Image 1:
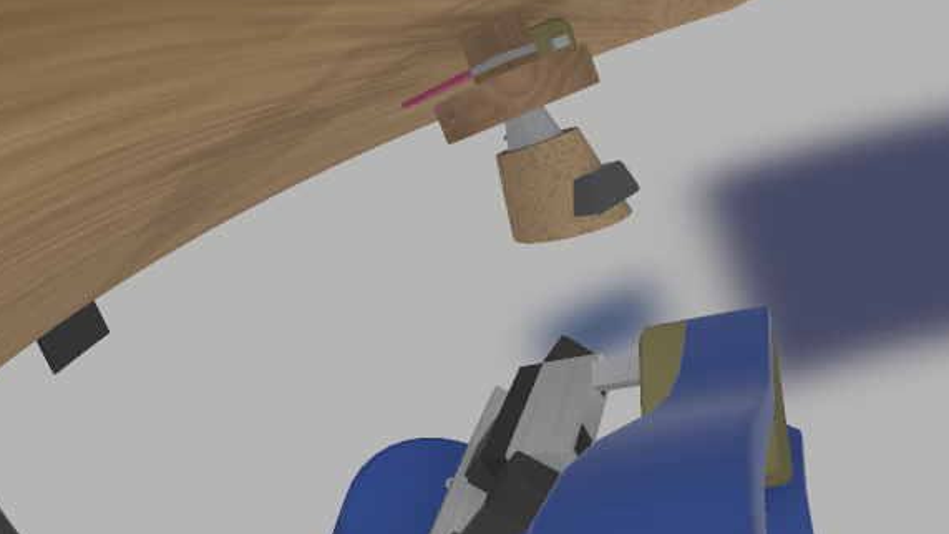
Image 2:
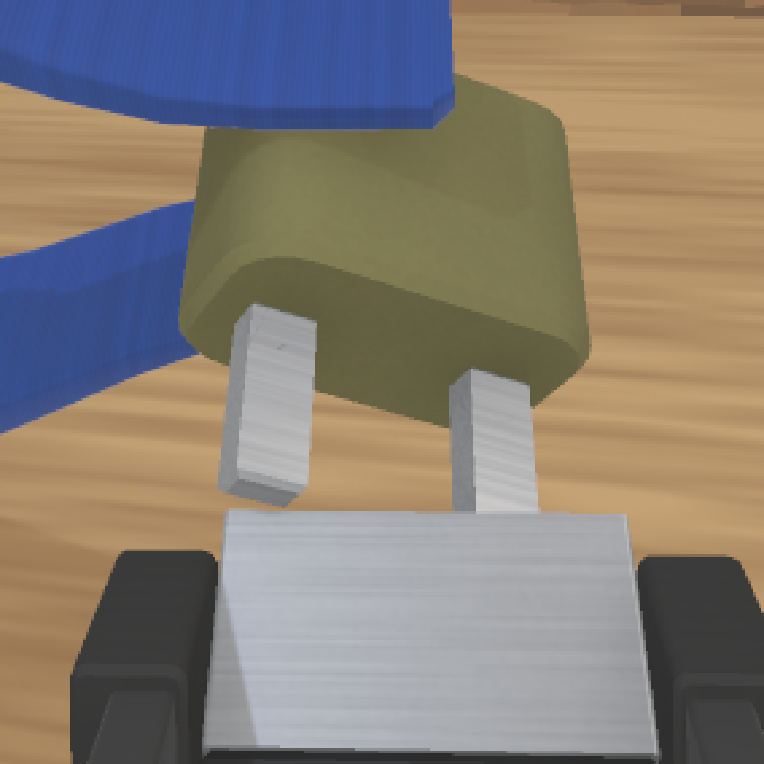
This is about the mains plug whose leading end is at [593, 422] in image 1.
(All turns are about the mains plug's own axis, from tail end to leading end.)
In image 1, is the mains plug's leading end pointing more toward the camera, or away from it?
Away
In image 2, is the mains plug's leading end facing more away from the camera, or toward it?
Toward
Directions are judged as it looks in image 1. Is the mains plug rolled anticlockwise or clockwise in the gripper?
Anticlockwise
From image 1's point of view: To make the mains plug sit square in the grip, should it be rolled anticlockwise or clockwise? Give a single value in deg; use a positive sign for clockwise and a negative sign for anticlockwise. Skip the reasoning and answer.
29
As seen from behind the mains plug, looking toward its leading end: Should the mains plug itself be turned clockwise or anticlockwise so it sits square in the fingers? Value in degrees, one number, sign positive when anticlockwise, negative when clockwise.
-29
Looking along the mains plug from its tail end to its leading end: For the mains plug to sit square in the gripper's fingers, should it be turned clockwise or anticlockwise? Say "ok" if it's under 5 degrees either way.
Clockwise
